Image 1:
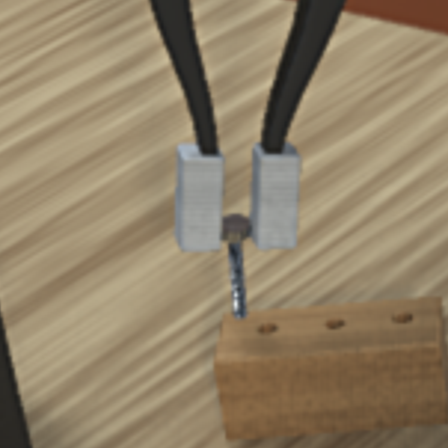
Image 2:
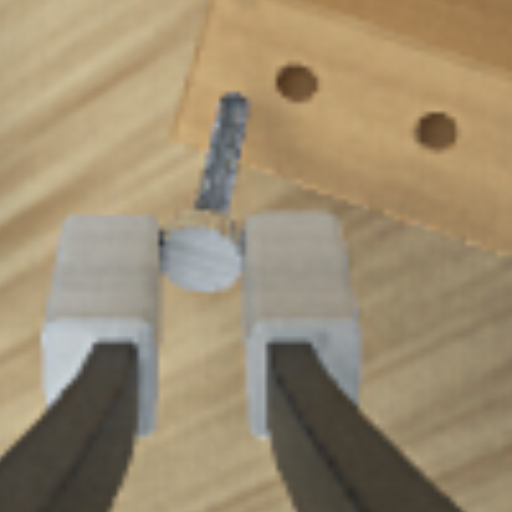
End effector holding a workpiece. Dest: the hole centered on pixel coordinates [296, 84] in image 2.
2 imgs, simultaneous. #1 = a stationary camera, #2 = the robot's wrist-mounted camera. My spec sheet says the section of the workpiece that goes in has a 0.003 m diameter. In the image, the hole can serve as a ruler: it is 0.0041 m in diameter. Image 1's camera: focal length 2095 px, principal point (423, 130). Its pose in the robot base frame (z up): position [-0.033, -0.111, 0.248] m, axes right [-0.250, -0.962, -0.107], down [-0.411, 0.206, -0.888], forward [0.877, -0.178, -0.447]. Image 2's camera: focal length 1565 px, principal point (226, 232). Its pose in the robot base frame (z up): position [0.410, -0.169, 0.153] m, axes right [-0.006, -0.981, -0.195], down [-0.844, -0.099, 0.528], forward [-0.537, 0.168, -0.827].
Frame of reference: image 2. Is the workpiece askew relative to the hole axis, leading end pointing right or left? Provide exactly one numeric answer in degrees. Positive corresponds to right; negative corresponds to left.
-5

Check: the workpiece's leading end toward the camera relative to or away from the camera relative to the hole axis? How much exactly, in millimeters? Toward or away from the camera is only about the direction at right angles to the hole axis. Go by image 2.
Away, 1.8 mm

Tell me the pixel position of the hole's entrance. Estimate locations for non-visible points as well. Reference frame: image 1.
(267, 328)

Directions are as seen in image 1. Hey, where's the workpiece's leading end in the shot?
(240, 315)

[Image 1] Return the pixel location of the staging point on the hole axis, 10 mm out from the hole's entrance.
(260, 287)

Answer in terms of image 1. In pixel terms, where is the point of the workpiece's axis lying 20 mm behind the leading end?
(234, 236)

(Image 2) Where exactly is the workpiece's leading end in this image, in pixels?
(234, 103)

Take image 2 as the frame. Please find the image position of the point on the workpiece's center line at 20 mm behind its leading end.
(205, 236)

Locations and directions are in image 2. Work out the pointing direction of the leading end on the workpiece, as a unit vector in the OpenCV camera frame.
[0.13, -0.62, 0.77]

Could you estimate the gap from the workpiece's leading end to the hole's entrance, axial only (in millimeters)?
4.6 mm

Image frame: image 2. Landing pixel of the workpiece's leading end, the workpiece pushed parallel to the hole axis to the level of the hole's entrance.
(243, 82)

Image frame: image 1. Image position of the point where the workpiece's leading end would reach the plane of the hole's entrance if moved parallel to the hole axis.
(243, 334)
